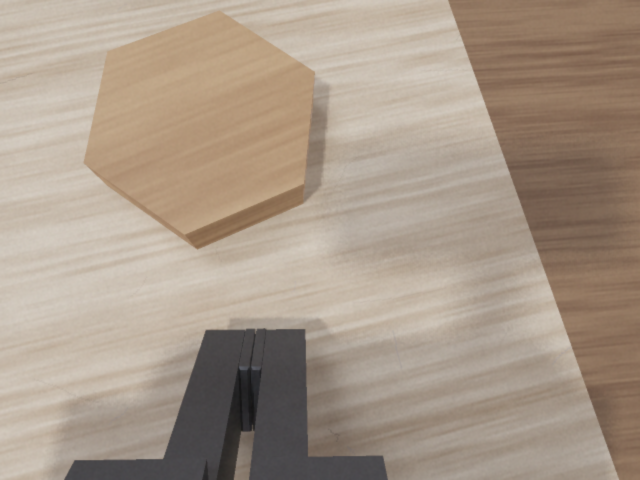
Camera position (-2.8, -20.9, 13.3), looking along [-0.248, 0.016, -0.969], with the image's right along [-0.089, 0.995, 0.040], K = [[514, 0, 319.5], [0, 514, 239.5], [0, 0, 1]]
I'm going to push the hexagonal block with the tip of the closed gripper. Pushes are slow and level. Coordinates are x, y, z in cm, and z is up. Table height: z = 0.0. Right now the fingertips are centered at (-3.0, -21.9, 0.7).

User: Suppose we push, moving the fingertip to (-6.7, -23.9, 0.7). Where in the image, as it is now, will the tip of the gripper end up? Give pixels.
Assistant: (198, 205)

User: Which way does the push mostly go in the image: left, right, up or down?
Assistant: up

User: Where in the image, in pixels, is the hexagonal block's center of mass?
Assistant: (208, 129)

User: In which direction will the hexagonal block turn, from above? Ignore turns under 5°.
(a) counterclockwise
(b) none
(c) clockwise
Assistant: c
